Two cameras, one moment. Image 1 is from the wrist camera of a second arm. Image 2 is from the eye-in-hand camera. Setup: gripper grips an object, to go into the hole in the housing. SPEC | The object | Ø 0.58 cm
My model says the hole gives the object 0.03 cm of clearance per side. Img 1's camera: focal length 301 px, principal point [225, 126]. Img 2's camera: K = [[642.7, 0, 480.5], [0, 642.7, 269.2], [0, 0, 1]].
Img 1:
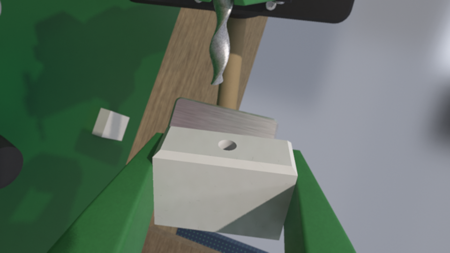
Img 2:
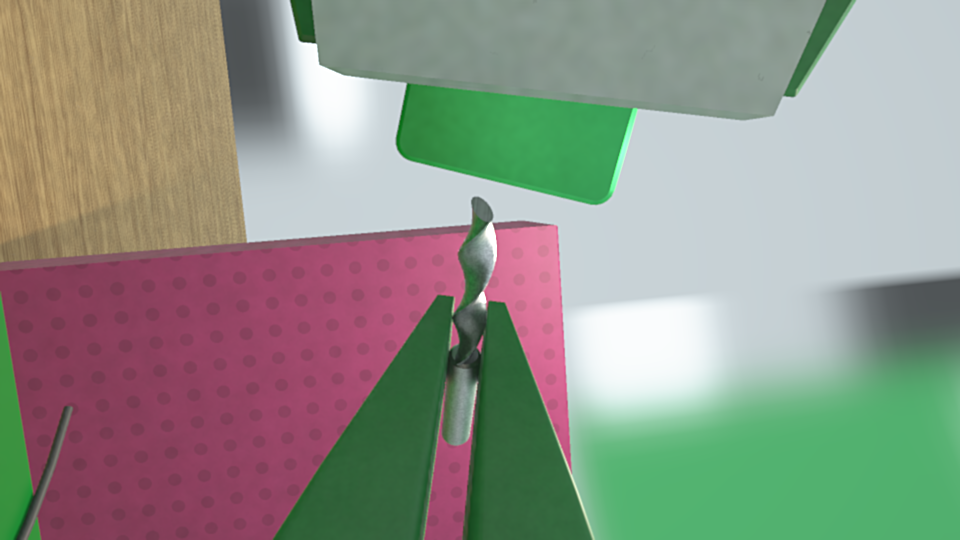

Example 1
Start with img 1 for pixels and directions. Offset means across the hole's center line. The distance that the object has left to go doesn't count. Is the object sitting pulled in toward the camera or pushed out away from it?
Pulled in toward the camera, 1 mm.
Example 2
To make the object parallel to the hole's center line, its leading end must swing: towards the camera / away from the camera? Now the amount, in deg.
0°
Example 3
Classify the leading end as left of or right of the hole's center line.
Left
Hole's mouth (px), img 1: [227, 145]
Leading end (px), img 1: [217, 81]
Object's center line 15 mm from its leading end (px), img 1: [221, 30]
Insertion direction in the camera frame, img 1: [-0.10, 0.85, 0.51]
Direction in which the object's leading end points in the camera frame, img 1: [-0.08, 0.85, 0.52]
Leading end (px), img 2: [482, 208]
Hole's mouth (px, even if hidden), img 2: [543, 64]
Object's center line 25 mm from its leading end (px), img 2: [468, 324]
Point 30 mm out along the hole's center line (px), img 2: [513, 257]
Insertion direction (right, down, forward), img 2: [0.08, -0.71, -0.70]
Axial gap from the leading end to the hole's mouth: 23 mm
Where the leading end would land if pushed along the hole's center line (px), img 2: [497, 54]
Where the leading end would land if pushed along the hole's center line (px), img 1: [211, 145]
